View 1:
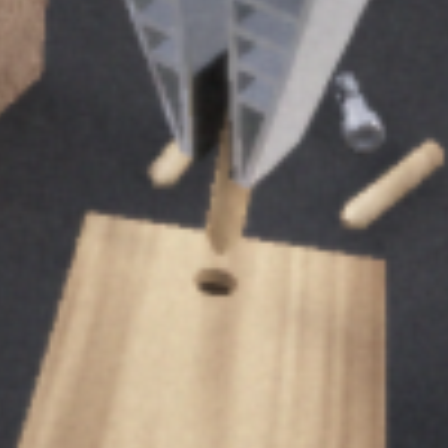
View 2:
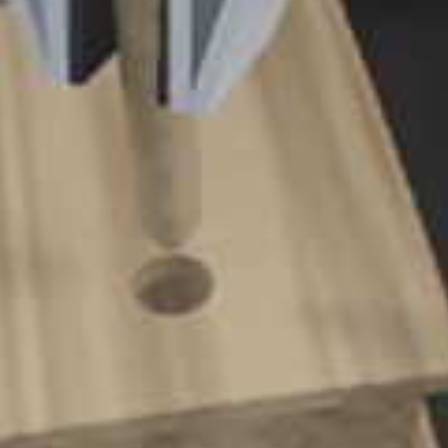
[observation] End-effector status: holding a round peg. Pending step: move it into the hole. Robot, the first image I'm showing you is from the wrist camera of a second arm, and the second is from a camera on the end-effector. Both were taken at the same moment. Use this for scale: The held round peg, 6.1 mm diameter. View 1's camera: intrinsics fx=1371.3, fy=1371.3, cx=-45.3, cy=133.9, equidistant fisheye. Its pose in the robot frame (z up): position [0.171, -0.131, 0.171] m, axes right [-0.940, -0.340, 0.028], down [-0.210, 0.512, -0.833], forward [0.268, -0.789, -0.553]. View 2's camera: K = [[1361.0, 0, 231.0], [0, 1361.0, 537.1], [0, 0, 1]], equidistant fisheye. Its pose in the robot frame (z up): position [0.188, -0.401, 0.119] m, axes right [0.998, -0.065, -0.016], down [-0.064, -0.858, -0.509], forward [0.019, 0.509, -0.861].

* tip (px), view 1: (220, 251)
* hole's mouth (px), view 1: (215, 282)
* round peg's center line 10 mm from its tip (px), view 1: (228, 204)
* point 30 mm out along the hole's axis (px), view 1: (240, 137)
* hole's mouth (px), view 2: (173, 284)
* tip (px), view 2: (171, 242)
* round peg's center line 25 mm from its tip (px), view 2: (154, 22)
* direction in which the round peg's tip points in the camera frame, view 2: [0.02, 0.51, 0.86]
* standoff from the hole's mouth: 6 mm
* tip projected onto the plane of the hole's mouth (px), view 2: (174, 288)
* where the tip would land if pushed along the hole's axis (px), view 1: (215, 280)
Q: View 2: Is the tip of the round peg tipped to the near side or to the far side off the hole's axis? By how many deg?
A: 0 degrees
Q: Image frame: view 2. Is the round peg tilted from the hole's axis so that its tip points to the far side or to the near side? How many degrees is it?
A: 0 degrees
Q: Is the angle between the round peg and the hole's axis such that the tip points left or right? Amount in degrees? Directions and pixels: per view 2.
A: 0 degrees
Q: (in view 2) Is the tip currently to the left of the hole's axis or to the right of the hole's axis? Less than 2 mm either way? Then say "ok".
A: ok
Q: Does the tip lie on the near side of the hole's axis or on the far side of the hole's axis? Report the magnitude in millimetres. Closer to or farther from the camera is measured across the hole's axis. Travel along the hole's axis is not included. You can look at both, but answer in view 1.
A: far side, 1 mm
